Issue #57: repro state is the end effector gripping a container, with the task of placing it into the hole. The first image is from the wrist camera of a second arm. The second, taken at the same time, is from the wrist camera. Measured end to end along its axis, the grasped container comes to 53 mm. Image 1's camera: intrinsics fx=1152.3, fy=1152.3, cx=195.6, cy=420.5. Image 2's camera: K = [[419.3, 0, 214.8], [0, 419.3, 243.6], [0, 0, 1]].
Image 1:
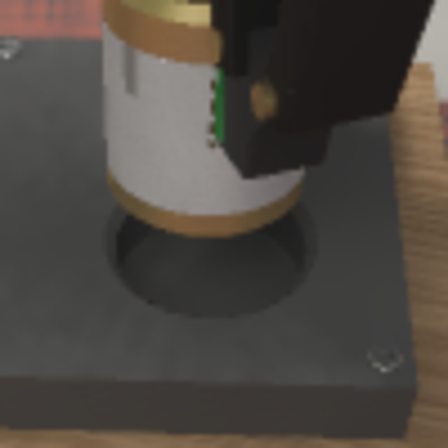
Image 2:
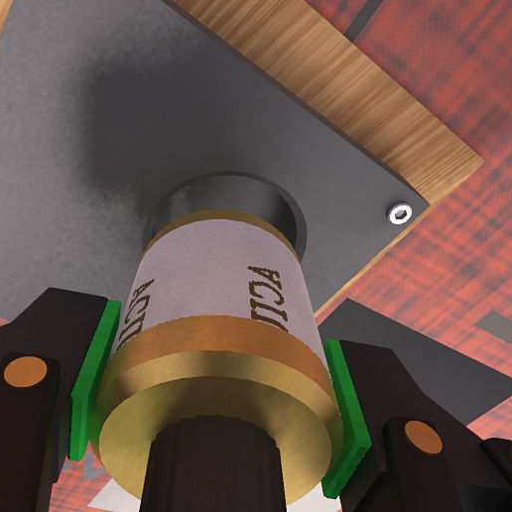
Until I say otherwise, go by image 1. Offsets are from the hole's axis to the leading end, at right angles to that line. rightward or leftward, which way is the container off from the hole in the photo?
leftward
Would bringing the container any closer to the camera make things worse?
No
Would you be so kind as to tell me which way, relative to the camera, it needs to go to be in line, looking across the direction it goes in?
Toward the camera
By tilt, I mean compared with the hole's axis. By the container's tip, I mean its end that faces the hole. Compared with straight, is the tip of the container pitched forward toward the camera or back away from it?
The tip is pitched forward toward the camera.
